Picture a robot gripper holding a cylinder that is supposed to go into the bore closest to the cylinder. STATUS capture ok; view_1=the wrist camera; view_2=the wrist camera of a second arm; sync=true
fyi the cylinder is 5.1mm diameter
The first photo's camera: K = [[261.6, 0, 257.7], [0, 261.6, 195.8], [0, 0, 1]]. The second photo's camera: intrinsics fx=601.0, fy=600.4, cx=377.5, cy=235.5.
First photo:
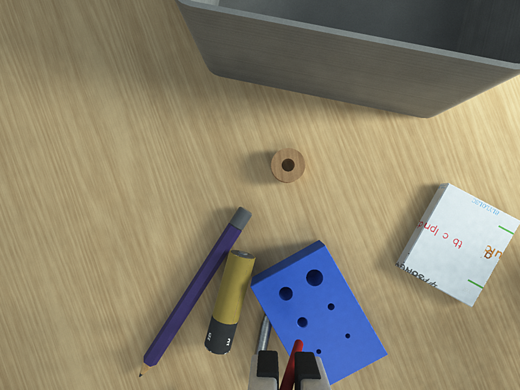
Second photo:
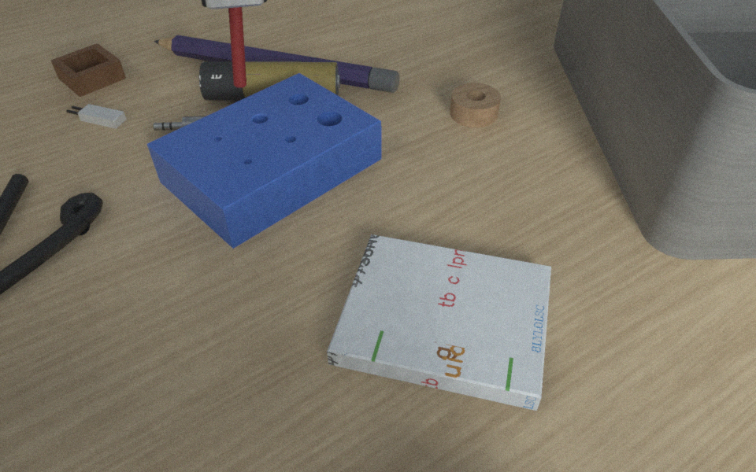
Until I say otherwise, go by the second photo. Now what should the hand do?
Tilt the cylinder's back end 7° left and 13° toward the camera, pivoting on its tip. Move the cylinder 5.5 mm right and 3.6 mm toward the camera. Then guide it straight in.
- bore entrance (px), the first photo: (302, 322)
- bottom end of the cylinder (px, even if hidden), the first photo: (298, 343)
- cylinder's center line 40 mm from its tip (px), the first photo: (288, 382)
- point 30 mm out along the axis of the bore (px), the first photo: (309, 350)
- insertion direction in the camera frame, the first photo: [0.04, 0.00, 1.00]
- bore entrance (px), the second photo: (259, 118)
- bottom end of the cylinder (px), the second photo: (240, 86)
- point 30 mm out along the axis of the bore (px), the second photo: (248, 52)
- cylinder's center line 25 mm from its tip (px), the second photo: (236, 22)
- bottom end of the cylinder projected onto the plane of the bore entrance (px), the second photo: (245, 115)
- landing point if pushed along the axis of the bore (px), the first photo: (296, 331)
